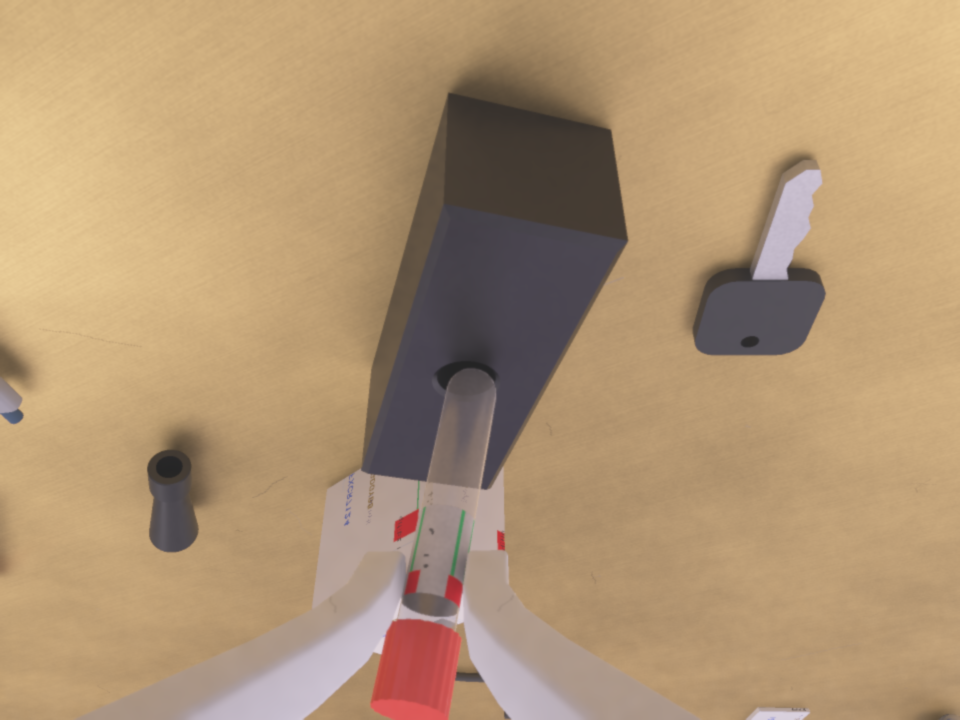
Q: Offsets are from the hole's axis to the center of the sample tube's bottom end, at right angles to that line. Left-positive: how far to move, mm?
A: 1.6 mm
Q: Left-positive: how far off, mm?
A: -1.6 mm
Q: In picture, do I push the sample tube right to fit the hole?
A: No
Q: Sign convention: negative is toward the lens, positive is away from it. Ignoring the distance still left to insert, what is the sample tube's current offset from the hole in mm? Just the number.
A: -2.9
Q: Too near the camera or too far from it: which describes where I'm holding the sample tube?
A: Too near the camera.
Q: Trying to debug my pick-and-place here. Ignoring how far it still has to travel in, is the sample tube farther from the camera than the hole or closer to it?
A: Closer
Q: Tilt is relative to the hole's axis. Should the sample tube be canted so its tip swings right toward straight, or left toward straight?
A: Left
